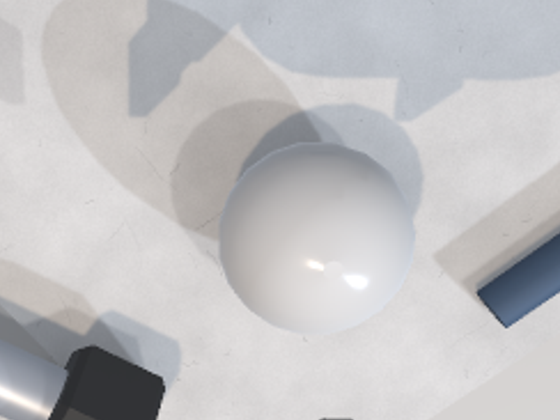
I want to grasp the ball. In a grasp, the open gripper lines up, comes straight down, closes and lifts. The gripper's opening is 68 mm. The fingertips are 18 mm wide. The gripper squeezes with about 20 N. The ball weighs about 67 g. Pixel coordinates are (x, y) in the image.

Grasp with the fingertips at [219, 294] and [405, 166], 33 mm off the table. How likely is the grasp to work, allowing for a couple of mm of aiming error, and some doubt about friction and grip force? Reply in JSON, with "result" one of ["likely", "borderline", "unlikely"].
{"result": "likely"}
